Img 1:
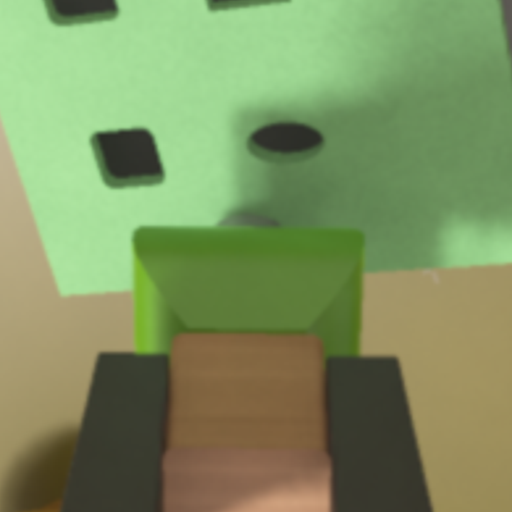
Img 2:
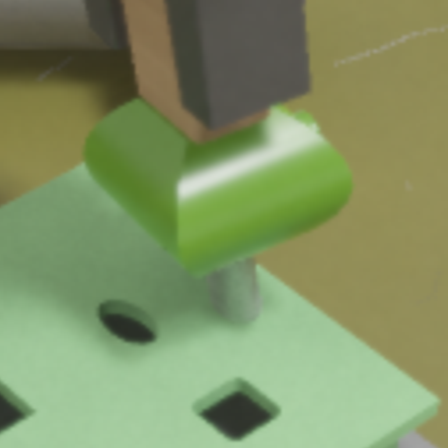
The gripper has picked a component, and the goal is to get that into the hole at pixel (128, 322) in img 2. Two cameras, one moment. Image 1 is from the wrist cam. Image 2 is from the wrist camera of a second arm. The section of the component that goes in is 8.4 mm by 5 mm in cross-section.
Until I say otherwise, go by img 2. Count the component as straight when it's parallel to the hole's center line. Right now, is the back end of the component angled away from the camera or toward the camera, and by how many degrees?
Away from the camera, 8 degrees
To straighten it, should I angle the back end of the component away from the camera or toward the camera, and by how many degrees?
Toward the camera, 8 degrees
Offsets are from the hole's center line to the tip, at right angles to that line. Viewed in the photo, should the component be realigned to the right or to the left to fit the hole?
Left
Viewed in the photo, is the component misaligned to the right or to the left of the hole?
Right
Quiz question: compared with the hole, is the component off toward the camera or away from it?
Away from it
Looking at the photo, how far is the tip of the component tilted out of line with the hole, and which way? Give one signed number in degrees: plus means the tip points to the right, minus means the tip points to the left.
9°
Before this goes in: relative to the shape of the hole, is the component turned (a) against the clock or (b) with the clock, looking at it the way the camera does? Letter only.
b
